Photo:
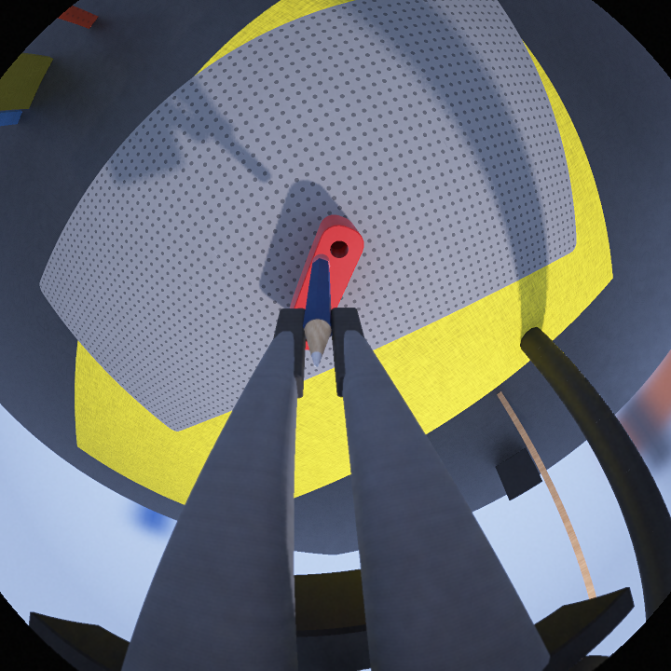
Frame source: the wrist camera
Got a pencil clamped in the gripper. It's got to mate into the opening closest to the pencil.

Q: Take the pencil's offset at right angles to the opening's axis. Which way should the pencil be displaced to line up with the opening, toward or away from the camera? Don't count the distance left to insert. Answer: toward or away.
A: away
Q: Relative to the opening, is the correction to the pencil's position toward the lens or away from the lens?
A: Away from the lens
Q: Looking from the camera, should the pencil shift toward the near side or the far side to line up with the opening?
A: Far side
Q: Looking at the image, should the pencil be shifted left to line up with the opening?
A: No
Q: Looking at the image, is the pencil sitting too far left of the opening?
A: Yes
